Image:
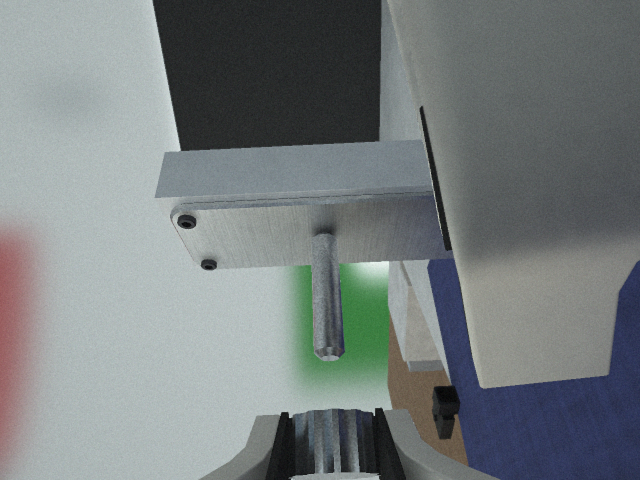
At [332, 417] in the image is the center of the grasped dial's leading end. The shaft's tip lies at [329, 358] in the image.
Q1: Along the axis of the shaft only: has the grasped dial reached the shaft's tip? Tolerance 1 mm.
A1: No
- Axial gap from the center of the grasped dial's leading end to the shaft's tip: 15.0 mm

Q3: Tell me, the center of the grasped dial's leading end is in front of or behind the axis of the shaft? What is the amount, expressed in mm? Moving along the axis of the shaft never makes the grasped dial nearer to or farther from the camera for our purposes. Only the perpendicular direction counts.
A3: Behind, 2.8 mm

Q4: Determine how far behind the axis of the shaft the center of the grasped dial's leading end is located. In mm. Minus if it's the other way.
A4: 2.8
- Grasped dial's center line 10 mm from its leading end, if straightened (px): [334, 460]
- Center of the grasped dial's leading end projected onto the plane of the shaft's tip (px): [329, 361]

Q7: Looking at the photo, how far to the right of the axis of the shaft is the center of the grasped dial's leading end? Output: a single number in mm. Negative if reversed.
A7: -0.1
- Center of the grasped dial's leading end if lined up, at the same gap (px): [332, 415]
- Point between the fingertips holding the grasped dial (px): [333, 441]

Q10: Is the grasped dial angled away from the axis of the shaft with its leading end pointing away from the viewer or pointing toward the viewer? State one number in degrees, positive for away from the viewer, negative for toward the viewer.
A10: 0
